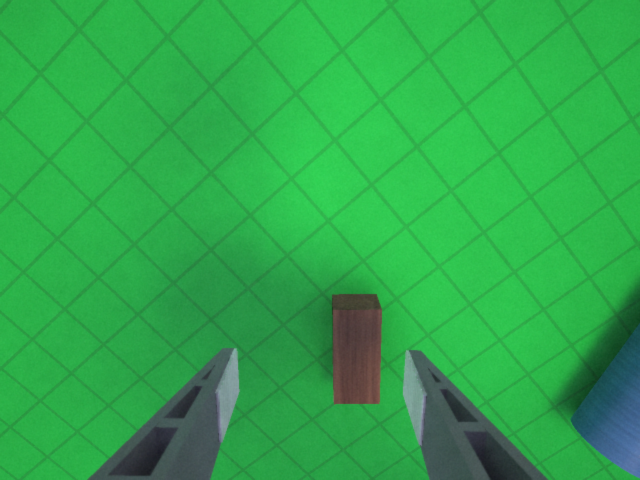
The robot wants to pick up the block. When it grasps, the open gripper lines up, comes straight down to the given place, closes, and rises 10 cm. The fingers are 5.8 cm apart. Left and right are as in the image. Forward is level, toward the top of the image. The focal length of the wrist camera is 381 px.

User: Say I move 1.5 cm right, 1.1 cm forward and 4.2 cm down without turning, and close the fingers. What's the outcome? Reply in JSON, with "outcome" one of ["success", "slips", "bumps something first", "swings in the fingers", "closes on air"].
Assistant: {"outcome": "success"}

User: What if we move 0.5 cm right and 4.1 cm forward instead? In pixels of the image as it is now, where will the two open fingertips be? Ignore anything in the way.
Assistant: (245, 258) and (425, 260)

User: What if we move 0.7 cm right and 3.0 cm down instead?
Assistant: (270, 328) and (406, 330)

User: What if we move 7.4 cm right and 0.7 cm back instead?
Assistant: (447, 388) and (612, 390)

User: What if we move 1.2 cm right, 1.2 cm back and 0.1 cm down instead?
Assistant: (275, 398) and (436, 400)

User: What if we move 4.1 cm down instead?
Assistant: (257, 318) and (385, 319)
